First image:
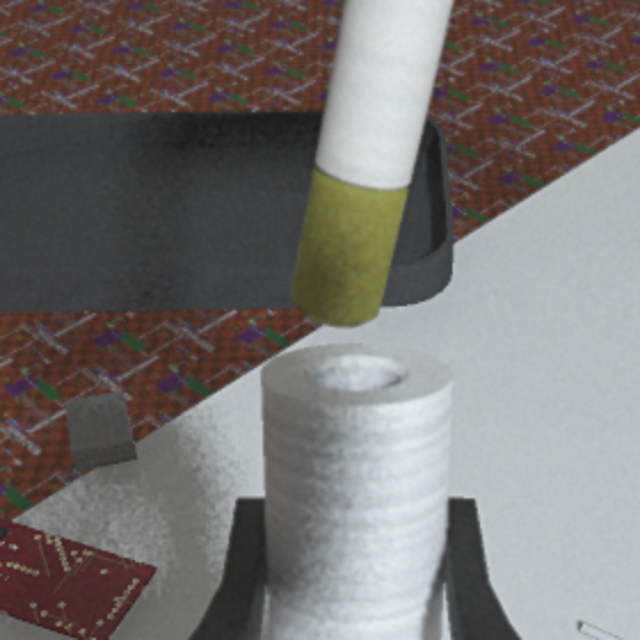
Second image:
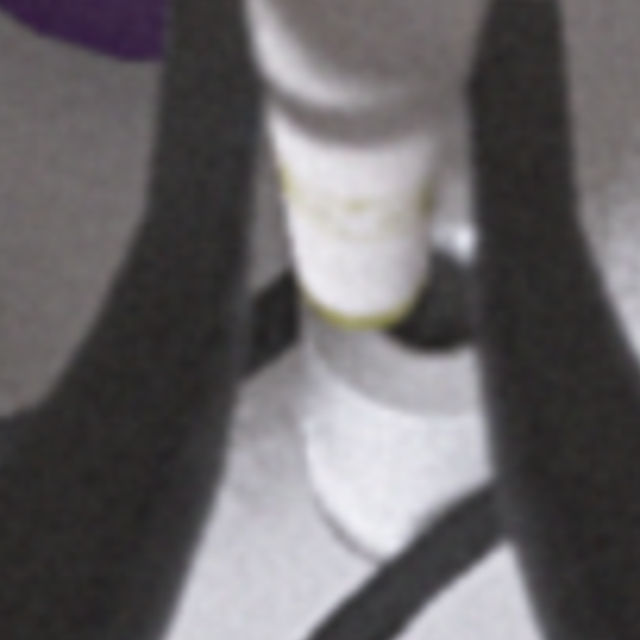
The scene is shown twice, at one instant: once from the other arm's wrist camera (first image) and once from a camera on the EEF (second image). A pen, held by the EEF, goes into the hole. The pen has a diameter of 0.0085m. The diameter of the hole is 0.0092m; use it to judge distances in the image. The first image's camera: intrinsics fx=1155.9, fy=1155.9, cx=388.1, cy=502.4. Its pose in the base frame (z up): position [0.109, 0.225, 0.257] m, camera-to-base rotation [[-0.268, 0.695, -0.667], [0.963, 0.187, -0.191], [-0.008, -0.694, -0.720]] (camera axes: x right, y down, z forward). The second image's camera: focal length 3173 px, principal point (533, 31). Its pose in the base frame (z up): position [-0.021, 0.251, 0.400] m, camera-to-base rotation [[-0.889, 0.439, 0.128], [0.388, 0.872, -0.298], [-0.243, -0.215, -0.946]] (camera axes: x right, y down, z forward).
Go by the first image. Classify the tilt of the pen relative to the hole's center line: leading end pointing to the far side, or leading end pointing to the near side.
far side

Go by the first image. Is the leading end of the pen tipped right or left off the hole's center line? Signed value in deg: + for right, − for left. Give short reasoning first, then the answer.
Leading end at (332, 311)
20 mm back along its center line: (378, 99)
If it were straight, that would be at (331, 86)
The difference has a component of 45.9 px right
At about 11.7 px/mm, that's 45.9 / 11.7 = 3.9 mm
Its back end leans asin(3.9 / 20) = 11° that way, so its leading end points left
So: -11

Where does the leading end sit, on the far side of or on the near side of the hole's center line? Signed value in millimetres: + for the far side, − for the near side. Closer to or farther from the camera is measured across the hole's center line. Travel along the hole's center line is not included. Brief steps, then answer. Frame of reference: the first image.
The first image: leading end at (332, 311), hole at (356, 372)
The second image: leading end at (361, 271), hole at (435, 291)
Let g be the gap along the axis, d the offset away from the first image's camera, and s the offset to the right in the first image
s ≈ -2.3 mm
In the first image it looks 5.6 mm out along the axis: 0.95 g + 0.32 d = 5.6
In the second image it looks -5.2 mm across the axis (right is positive): 0.73 d + 0.68 s = -5.2
Solving: g = 7.6 mm, d = -5.0 mm
So: -5.0

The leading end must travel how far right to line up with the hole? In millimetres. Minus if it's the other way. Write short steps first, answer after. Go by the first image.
Leading end at (332, 311), hole at (356, 372)
Gap along the axis ≈ 7.7 mm
Pushed straight in, it lands at (333, 388)
Its miss has a component of 23.6 px left
Scale that way ≈ 10.13 px/mm
Offset = 23.6 / 10.13 = 2.3 mm
So: 2.3
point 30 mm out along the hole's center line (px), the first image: (358, 53)
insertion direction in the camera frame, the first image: [-0.02, 0.90, 0.43]
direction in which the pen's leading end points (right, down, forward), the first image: [-0.22, 0.81, 0.55]
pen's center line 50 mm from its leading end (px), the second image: (363, 181)
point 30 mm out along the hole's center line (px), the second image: (447, 130)
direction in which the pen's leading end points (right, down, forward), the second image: [-0.06, 0.17, 0.98]
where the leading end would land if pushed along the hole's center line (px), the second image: (361, 307)
